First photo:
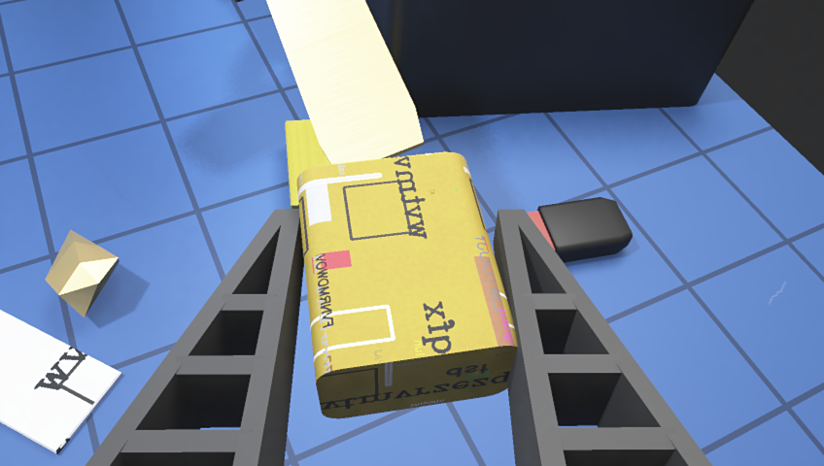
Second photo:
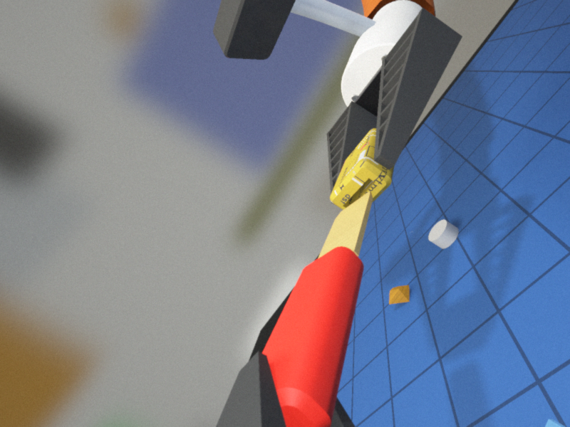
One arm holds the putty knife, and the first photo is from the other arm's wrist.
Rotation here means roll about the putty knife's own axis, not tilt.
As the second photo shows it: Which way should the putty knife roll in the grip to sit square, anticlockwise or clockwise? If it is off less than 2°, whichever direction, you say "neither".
anticlockwise
